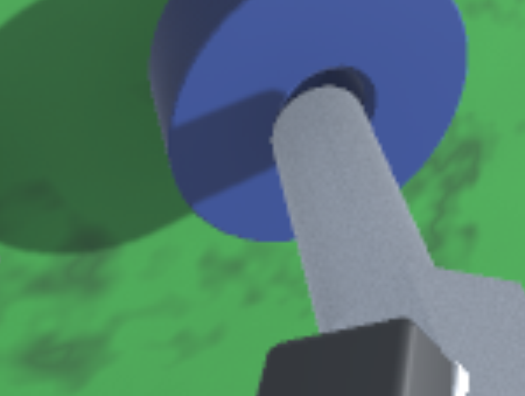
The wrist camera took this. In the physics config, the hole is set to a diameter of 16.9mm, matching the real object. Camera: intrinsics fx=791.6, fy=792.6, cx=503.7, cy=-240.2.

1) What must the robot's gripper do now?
Swing the grasped cylinder's tail end 4.8° right and 5.3° farther from the camera, pivoting on its tip. Move the grasped cylinder 2.3 mm right and 3.4 mm farther from the camera. Then guide it straight in.
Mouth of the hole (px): (326, 115)
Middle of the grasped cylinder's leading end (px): (319, 129)
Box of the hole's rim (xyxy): [282, 74, 368, 156]
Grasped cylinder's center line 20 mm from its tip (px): (344, 202)
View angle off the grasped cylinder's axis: 35.4°
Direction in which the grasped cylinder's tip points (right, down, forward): [-0.41, -0.16, 0.90]
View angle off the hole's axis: 39.8°
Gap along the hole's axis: 6.1 mm
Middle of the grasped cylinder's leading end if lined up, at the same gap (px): (337, 134)
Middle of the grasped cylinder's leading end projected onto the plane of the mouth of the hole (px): (308, 110)
